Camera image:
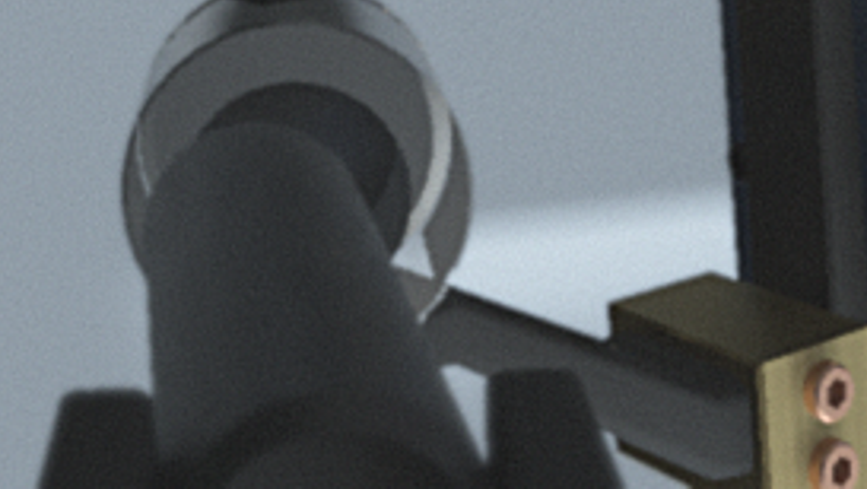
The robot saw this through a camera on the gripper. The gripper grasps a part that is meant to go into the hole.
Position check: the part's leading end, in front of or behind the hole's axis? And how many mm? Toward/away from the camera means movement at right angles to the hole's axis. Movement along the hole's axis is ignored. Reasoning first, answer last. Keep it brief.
Tip at (253, 227), hole at (296, 195)
Gap along the axis ≈ 11.1 mm
Pushed straight in, it lands at (254, 186)
Its miss has a component of 9.7 px toward the viewer
Scale that way ≈ 11.88 px/mm
Offset = 9.7 / 11.88 = 0.8 mm
Answer: In front, 0.8 mm
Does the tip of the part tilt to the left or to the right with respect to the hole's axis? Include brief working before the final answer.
Tip at (253, 227)
30 mm back along its center line: (294, 392)
If it were straight, that would be at (249, 384)
The difference has a component of 45.1 px to the right
At about 16.69 px/mm, that's 45.1 / 16.69 = 2.7 mm
Its back end leans asin(2.7 / 30) = 5° that way, so its tip points to the left
Answer: Left
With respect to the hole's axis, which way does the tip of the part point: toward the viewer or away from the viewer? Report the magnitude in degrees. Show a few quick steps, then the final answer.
If it were straight, the part would be seen about 18° from end-on
It's seen about 19° from end-on
Its back end leans 19 - 18 = 1° away from the viewer, so its tip points toward the viewer
Answer: Toward, 1°
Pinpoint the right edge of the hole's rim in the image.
(412, 196)
